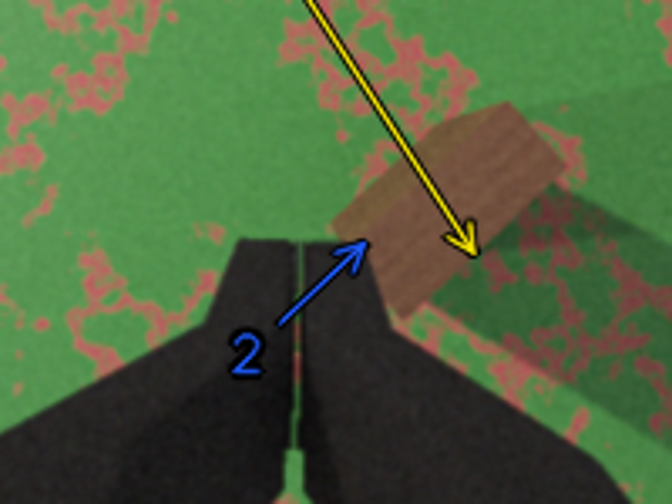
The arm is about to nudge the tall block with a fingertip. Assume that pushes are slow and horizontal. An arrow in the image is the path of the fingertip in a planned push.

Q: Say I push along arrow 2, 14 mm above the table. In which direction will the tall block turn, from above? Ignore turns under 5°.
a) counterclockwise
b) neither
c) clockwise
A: b
